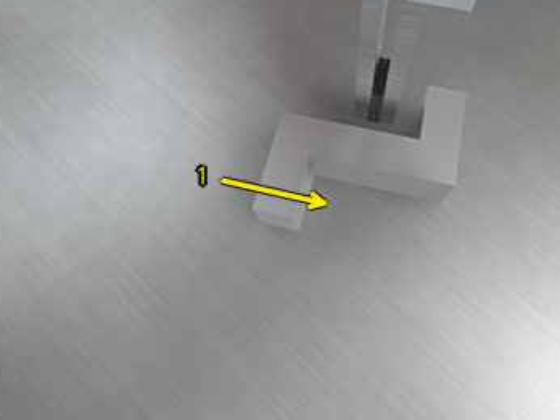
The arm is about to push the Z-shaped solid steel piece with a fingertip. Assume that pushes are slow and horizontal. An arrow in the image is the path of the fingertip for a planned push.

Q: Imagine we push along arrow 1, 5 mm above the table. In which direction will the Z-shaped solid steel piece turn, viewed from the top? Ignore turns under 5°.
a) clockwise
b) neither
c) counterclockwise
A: c
